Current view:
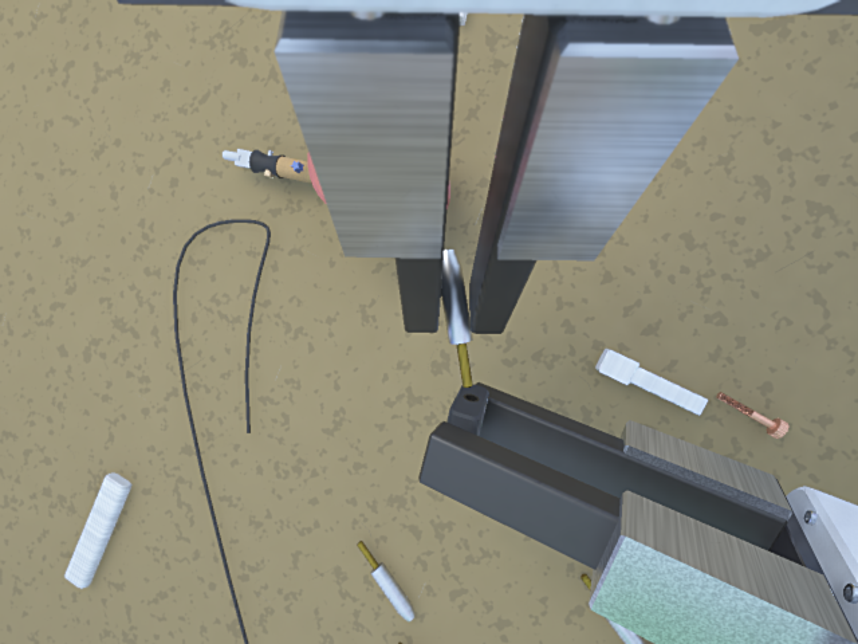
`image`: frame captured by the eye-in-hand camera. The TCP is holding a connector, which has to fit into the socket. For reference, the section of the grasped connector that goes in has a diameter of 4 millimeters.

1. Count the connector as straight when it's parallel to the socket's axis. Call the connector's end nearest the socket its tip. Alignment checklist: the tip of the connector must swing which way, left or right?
left
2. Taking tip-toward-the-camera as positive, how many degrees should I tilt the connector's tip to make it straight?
-9.7 degrees
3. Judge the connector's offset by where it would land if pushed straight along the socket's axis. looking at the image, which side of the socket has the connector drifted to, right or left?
left
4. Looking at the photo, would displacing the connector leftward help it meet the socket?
No
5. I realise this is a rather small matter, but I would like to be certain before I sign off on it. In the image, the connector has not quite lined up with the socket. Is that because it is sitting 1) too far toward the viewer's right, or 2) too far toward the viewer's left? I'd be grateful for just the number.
2
